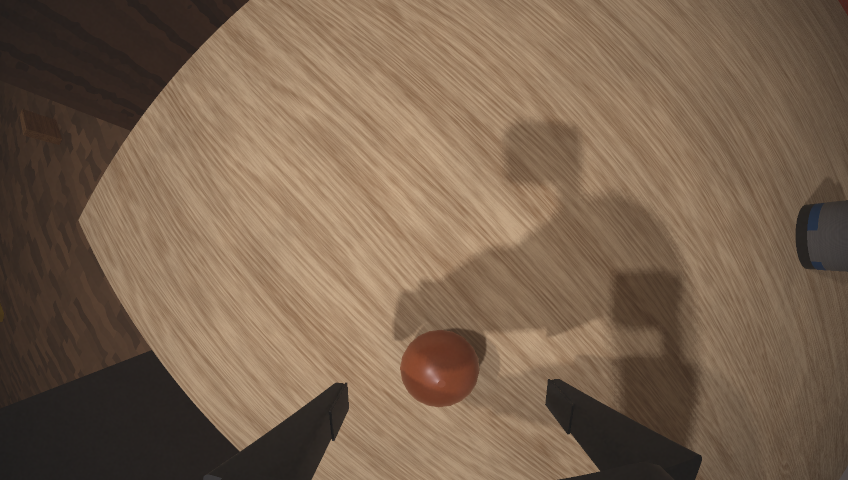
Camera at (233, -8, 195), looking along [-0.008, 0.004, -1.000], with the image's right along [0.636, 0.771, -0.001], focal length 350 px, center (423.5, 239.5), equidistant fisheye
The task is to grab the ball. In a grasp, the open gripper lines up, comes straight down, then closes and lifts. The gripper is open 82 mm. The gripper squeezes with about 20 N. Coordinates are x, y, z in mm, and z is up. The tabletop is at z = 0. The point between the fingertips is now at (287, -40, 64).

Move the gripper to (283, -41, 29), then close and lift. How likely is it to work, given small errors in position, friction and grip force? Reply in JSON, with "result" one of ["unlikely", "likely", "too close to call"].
{"result": "too close to call"}
